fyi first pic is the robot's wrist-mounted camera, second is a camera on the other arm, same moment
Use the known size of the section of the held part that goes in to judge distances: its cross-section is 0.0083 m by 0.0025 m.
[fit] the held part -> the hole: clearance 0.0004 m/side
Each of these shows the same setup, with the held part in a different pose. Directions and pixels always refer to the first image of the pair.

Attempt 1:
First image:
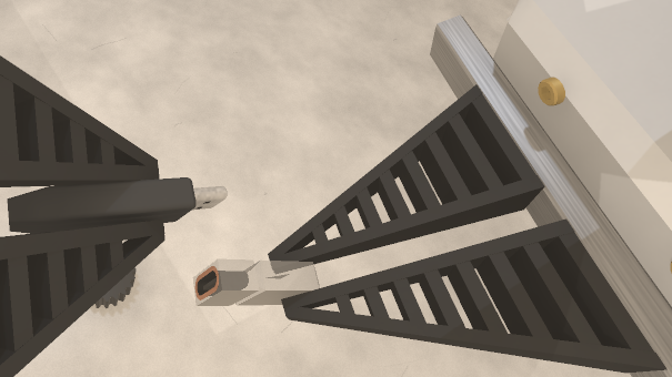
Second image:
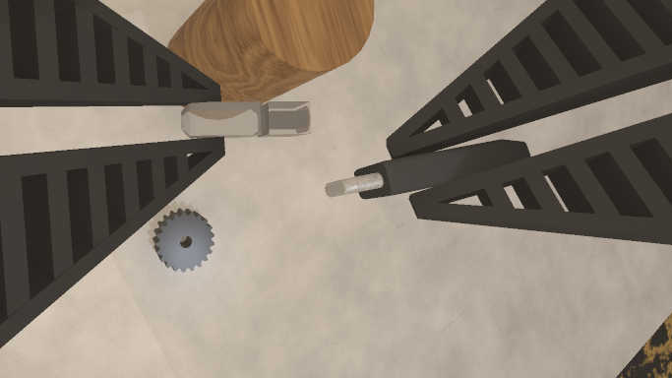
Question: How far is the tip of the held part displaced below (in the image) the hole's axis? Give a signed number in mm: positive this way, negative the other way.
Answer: -17

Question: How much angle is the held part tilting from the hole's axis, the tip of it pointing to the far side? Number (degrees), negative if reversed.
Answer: -1

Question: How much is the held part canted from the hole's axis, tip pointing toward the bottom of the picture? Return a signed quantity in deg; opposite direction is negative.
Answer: -9

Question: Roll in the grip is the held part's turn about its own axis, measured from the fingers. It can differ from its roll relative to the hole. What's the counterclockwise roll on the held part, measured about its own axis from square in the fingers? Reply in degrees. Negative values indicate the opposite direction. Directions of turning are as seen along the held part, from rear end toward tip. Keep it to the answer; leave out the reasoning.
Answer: 13
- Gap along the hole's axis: 2 mm

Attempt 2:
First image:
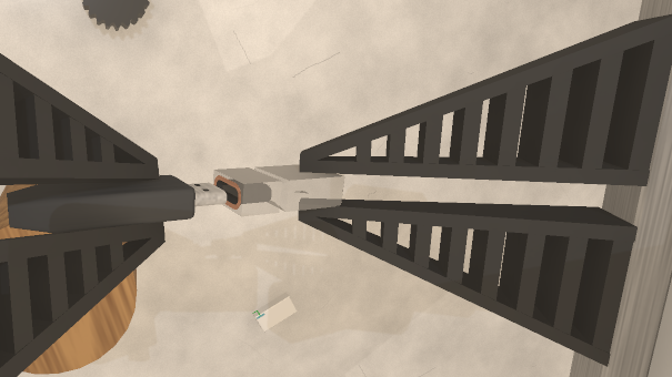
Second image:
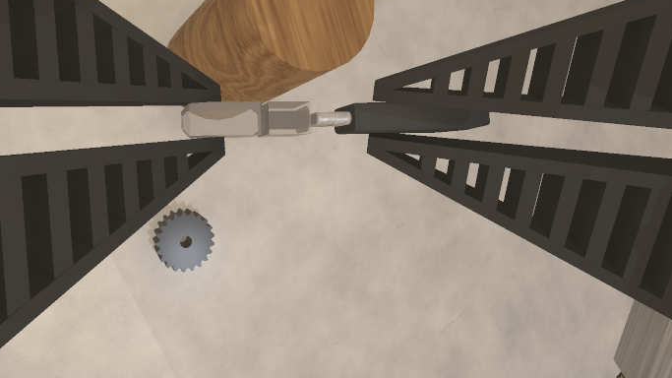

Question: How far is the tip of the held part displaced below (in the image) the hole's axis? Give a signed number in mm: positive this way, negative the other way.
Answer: 0

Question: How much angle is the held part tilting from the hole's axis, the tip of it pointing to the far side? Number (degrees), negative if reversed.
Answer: 0

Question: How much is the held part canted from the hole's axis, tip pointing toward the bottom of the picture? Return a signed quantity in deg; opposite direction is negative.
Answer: 0

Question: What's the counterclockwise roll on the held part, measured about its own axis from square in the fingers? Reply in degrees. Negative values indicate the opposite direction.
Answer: -19
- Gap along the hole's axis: 2 mm

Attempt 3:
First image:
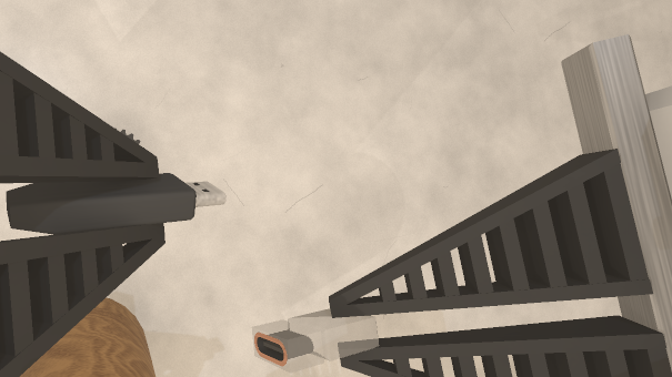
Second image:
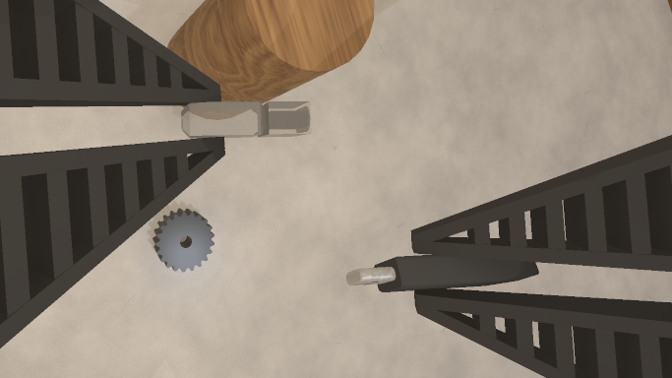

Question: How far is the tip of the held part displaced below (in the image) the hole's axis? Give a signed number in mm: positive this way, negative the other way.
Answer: -31

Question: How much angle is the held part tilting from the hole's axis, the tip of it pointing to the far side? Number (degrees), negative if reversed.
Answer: 1

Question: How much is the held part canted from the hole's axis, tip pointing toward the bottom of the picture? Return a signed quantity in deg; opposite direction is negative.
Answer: 0

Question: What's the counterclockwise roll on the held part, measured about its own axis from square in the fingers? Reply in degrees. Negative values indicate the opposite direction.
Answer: -24
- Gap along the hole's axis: 9 mm

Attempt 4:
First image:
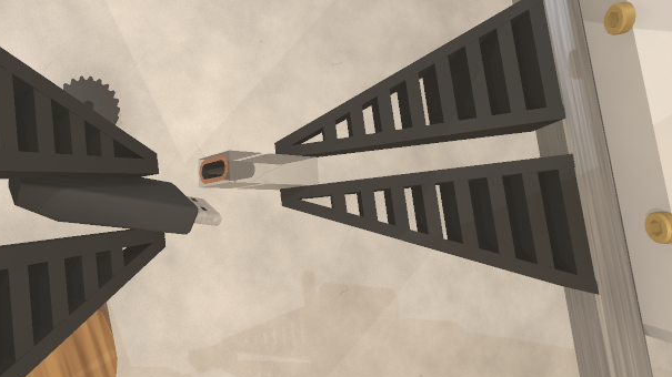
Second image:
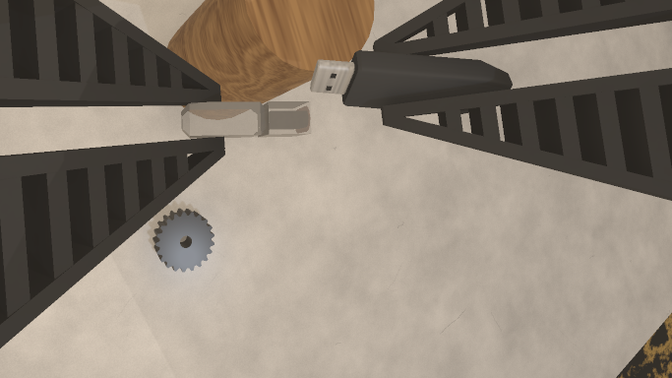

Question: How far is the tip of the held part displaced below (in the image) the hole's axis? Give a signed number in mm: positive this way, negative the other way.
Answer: 8

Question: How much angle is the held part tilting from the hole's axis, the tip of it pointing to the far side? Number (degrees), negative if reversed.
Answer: 7

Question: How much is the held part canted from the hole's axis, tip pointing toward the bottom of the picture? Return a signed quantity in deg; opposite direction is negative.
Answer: 7

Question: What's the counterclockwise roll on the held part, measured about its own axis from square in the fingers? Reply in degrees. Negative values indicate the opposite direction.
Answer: -32
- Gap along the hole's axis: 2 mm

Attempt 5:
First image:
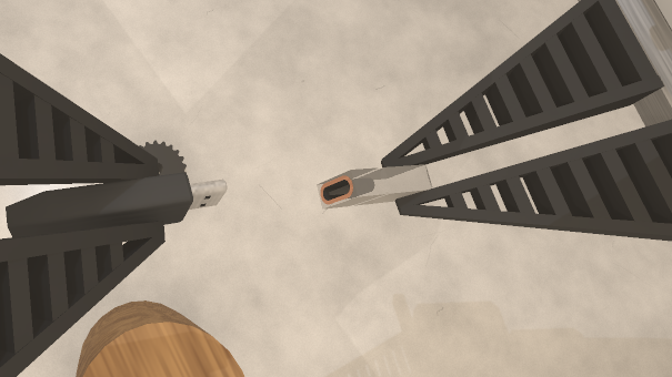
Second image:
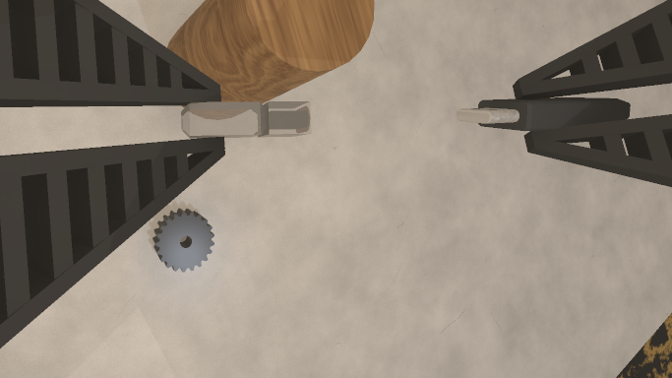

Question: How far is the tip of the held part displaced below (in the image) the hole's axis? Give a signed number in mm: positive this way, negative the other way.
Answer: -2

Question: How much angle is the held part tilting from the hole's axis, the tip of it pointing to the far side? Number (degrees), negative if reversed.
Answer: -7

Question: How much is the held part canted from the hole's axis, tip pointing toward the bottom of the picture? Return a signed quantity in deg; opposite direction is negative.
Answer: -4

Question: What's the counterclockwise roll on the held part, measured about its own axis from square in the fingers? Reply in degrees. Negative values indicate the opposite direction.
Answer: 20
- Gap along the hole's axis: 32 mm

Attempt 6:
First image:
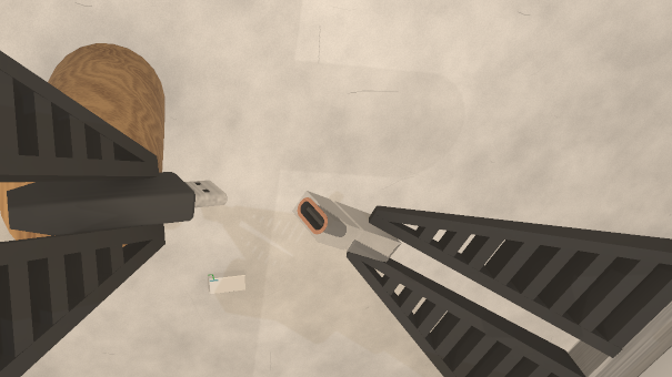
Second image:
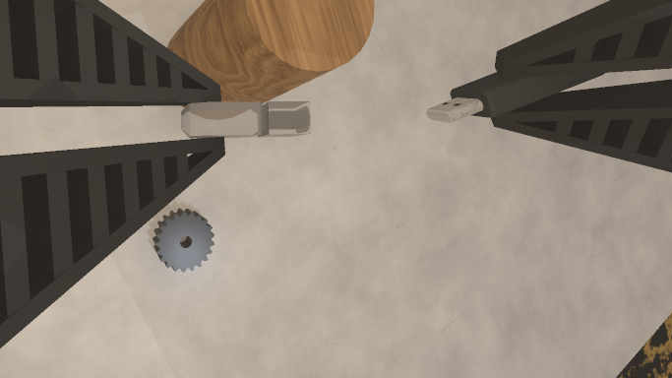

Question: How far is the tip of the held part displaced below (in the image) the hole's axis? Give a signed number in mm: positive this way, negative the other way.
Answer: 2

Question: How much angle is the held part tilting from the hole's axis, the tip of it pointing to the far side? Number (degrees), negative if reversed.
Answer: -2

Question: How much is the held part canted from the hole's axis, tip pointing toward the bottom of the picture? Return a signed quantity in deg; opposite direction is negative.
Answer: -20

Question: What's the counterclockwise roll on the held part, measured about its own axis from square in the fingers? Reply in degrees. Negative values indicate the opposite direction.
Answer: -26
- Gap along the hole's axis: 27 mm
